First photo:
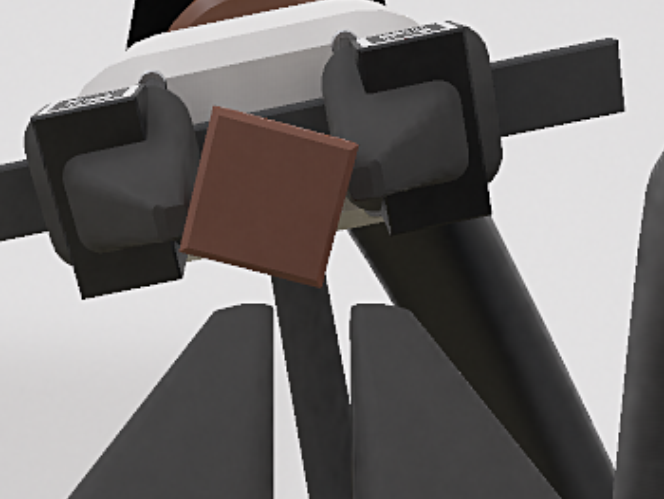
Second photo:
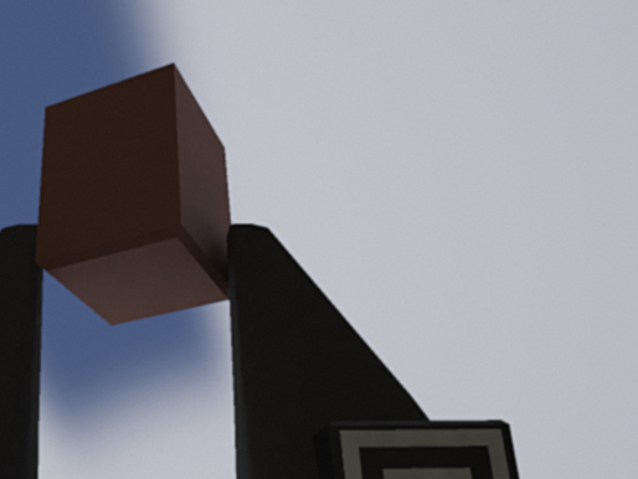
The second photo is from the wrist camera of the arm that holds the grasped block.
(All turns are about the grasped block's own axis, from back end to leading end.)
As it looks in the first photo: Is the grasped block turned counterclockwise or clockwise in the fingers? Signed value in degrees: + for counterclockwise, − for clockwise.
-26

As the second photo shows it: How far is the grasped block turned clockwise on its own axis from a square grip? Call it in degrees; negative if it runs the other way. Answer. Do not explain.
-26

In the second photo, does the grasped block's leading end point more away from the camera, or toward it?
Away

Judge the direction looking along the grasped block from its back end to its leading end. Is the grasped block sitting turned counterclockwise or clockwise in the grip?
Counterclockwise

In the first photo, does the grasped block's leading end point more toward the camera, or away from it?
Toward
